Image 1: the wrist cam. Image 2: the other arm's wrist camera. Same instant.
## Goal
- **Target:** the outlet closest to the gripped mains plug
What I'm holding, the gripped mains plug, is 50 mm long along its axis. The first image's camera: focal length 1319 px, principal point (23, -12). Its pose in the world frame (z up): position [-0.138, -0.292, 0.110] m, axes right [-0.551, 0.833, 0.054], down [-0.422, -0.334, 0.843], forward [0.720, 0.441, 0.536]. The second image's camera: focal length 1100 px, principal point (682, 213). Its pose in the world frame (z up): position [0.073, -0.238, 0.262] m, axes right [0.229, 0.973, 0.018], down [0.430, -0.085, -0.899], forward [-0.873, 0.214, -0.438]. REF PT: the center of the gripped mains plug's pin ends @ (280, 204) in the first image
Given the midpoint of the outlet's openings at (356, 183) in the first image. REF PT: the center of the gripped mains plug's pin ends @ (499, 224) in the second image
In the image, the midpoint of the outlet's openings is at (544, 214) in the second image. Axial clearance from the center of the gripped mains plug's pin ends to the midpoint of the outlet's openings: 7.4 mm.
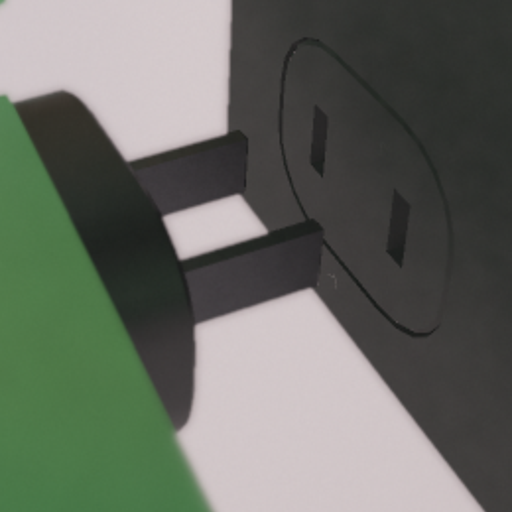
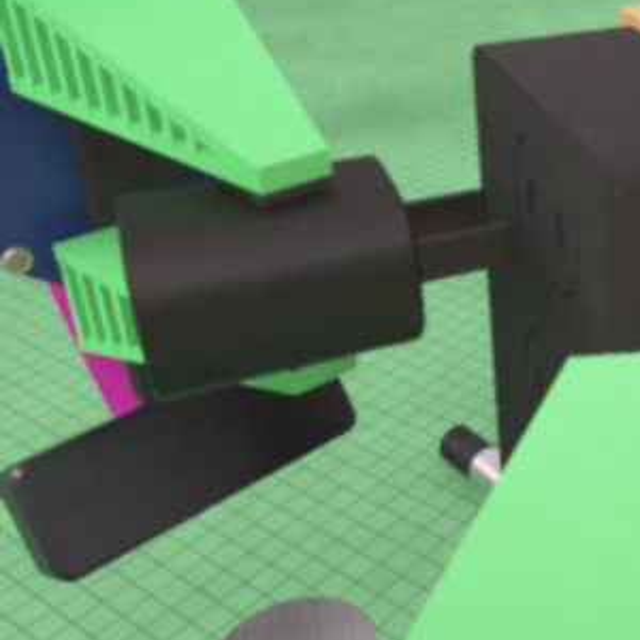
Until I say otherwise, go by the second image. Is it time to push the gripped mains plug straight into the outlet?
Yes. It's lined up and straight, so push it straight in.
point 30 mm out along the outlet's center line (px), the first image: (37, 280)
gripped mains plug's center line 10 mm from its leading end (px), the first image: (175, 235)
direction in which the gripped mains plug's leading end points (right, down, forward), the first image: [0.94, -0.22, 0.27]
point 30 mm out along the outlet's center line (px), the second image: (344, 253)
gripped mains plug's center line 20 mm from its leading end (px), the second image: (363, 251)
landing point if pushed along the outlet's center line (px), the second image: (545, 215)
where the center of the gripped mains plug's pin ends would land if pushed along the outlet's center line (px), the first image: (354, 181)
